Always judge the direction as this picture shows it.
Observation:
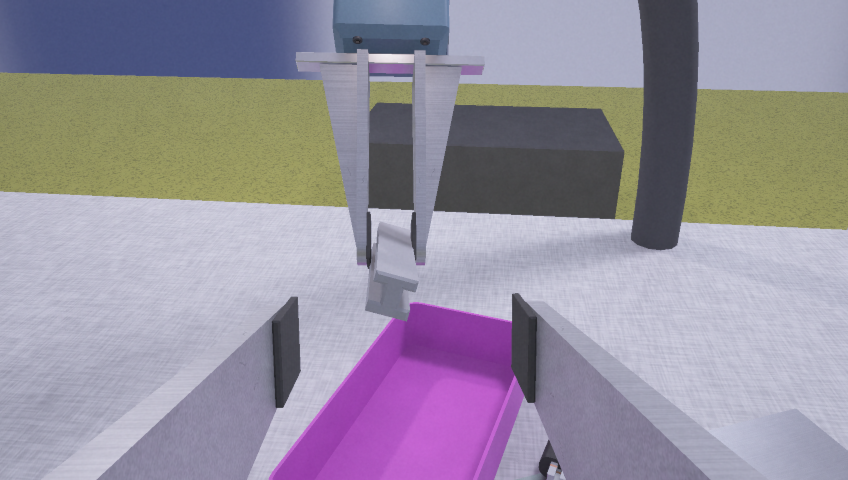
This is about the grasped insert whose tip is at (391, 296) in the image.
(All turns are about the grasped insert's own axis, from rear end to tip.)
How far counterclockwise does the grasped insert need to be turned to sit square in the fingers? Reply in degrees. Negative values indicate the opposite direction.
16

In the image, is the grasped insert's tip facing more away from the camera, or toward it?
Toward

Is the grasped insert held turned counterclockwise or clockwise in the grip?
Clockwise
